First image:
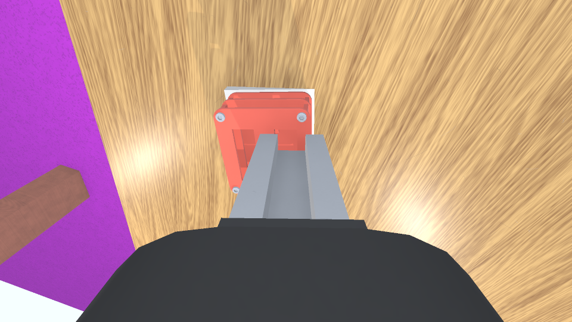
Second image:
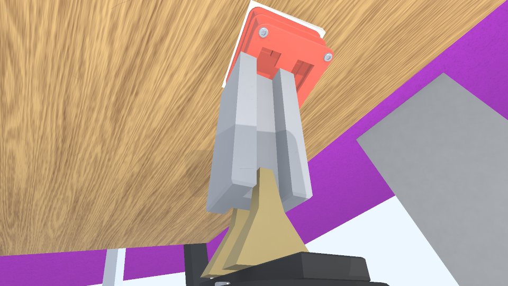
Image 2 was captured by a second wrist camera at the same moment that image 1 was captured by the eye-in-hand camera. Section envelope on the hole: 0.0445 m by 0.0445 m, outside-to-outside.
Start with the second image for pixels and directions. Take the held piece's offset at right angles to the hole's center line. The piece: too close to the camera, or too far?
Too close
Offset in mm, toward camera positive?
10.1 mm
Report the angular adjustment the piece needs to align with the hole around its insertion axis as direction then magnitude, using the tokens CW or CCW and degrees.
CCW 2.4
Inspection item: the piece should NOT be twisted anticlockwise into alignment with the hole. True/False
False
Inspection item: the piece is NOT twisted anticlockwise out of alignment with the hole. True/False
True
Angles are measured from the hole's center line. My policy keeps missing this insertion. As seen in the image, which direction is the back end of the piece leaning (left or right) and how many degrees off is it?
Left, 9.3 degrees
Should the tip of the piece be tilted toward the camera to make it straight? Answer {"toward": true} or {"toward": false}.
{"toward": false}
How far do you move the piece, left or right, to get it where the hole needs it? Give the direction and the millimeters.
15.7 mm right
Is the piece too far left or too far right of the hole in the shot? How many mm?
Left, 15.7 mm
